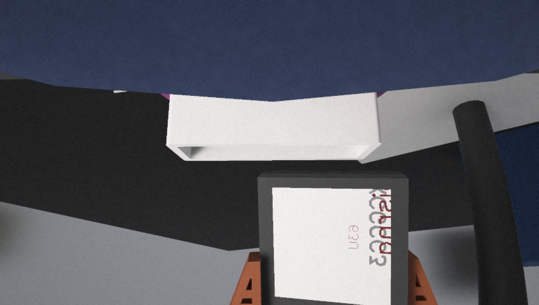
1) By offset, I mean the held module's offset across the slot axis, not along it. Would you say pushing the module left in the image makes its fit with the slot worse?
No
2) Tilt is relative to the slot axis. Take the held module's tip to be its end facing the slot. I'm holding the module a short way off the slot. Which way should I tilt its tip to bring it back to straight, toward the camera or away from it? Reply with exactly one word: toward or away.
away
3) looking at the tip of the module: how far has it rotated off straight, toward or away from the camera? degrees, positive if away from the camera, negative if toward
-18°
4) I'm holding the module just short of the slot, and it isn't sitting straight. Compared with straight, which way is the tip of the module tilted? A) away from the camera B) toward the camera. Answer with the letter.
B
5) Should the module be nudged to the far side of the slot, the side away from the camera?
No
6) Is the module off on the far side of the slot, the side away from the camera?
Yes
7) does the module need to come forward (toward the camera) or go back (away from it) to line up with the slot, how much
forward, 19 mm
